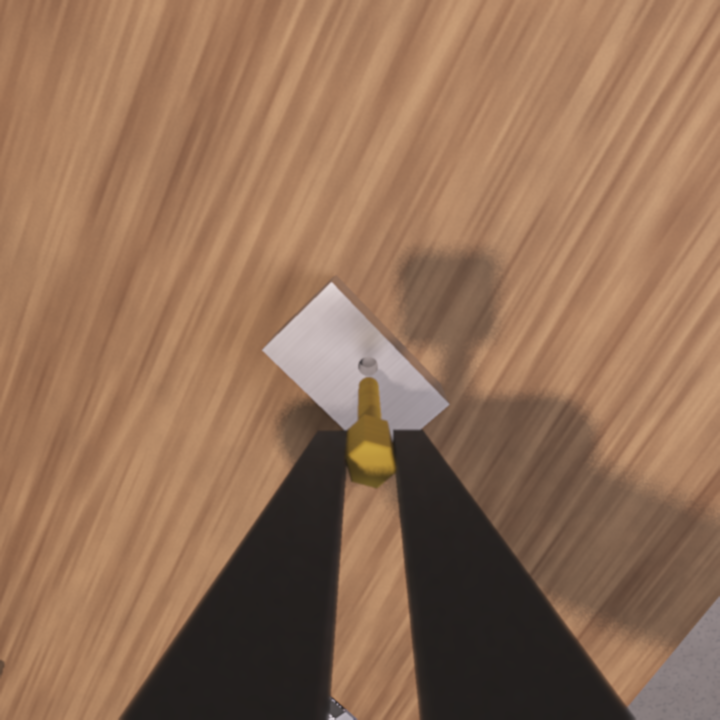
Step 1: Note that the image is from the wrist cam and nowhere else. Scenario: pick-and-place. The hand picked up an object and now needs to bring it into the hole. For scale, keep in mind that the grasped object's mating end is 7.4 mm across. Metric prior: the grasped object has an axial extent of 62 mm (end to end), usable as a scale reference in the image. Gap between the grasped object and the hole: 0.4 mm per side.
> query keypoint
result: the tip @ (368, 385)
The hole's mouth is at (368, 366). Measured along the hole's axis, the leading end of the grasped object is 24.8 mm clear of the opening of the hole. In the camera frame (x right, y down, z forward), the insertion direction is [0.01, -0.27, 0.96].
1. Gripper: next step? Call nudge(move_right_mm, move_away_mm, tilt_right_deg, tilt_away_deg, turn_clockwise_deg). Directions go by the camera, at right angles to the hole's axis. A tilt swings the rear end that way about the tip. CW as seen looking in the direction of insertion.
nudge(-0.1, 0.0, 0, 0, 0)
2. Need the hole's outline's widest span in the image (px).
20 px
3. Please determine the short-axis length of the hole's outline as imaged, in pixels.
19 px
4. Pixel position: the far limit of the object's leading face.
(368, 393)
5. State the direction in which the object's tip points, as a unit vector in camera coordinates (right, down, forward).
[0.01, -0.27, 0.96]
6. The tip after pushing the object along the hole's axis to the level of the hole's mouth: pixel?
(368, 366)
